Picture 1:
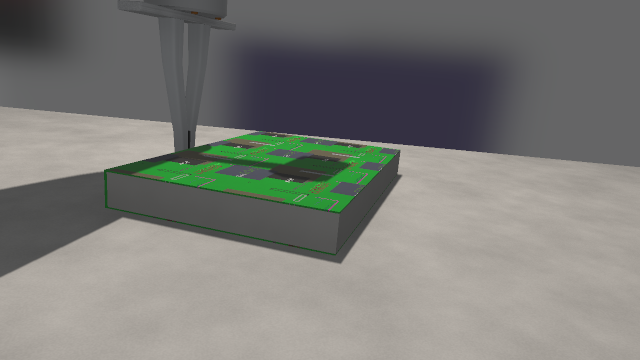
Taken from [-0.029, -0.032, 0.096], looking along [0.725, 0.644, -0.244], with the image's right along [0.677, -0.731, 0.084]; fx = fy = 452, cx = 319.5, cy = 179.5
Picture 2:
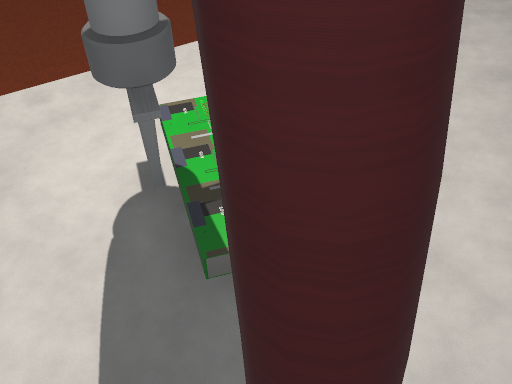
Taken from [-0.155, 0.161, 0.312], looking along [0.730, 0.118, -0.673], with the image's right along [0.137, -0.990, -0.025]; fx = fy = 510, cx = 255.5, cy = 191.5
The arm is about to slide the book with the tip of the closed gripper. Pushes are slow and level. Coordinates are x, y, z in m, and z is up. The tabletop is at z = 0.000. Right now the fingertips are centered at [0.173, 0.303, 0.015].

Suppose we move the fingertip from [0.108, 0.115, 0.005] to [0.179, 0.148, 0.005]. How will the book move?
It slides, and turns counterclockwise by about 10° (seen from above).
